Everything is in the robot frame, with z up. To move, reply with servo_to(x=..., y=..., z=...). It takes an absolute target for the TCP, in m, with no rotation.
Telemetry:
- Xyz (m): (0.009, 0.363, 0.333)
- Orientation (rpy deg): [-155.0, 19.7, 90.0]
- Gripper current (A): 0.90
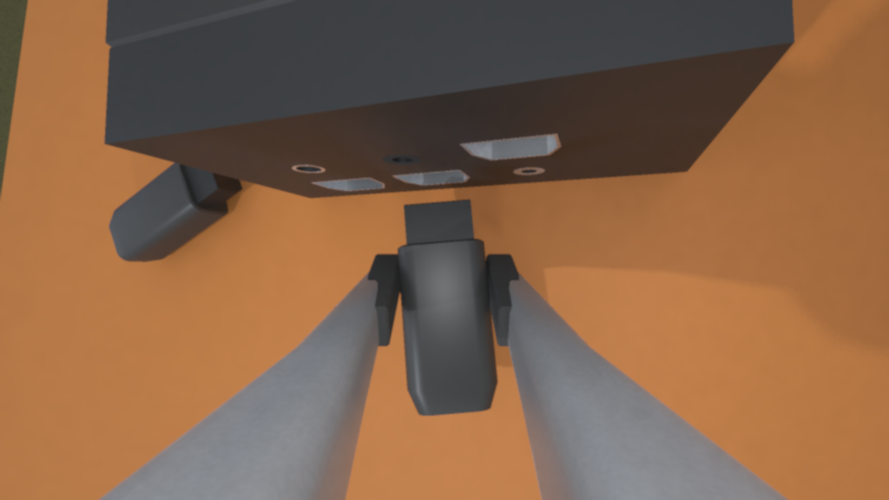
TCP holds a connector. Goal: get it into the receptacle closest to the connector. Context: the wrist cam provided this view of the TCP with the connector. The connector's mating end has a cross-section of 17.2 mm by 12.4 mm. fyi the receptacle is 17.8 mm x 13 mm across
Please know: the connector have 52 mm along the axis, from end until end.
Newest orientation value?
[-155.0, 19.7, 90.0]

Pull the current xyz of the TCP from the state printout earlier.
(0.009, 0.363, 0.333)
